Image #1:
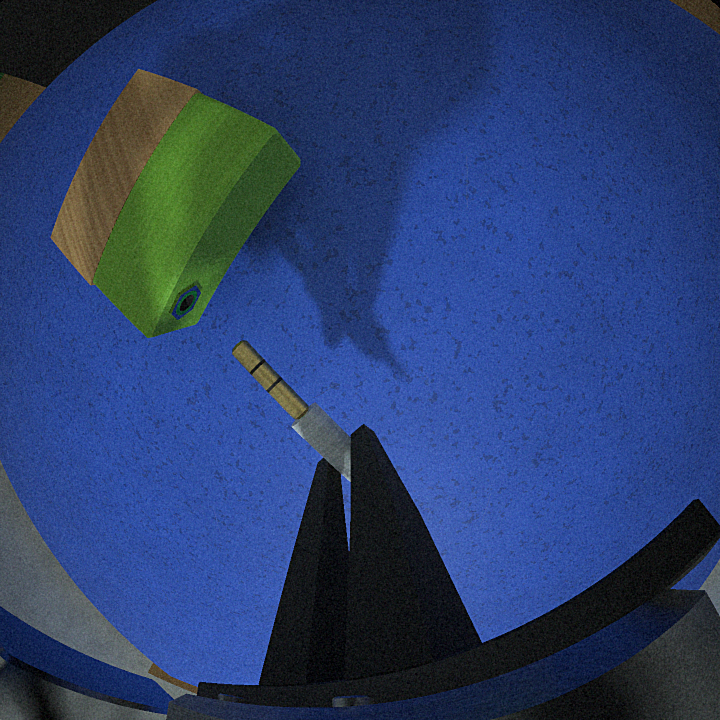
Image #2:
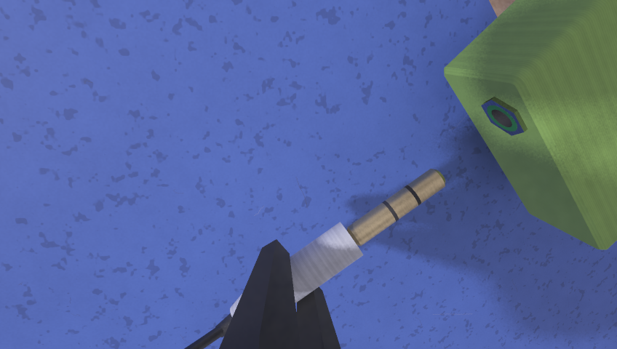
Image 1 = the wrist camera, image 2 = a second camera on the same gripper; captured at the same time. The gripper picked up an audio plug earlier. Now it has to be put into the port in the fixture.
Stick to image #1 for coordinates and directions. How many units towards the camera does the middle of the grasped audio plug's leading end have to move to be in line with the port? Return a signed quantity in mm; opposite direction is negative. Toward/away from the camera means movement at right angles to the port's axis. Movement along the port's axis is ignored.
0
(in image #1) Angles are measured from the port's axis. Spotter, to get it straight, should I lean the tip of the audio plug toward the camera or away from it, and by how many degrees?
Away from the camera, 5°
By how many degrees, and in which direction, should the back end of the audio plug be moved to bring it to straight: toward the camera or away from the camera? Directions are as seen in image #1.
5°, toward the camera
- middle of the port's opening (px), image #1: (186, 302)
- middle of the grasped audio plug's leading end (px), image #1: (237, 345)
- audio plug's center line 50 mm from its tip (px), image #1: (346, 456)
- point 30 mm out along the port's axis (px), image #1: (254, 358)
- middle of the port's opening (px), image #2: (501, 118)
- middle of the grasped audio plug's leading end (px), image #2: (440, 175)
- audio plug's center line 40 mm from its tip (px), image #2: (321, 259)
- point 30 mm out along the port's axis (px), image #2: (421, 193)
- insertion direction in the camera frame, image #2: [0.72, -0.69, -0.03]
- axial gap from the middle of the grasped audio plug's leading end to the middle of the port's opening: 23 mm
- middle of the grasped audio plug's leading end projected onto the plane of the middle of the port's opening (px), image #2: (501, 118)
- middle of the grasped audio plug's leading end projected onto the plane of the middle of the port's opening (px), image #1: (186, 302)
